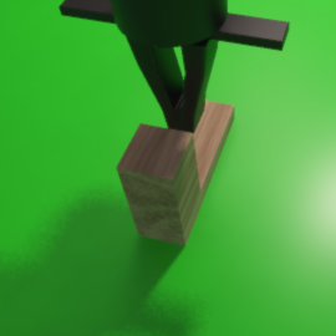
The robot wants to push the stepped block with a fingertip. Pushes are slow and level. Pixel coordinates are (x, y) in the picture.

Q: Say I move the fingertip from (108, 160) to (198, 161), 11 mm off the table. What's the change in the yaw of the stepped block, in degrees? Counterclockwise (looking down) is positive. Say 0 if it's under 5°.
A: -37

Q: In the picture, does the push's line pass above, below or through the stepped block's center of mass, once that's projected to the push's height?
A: Above it

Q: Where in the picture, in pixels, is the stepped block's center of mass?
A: (176, 172)
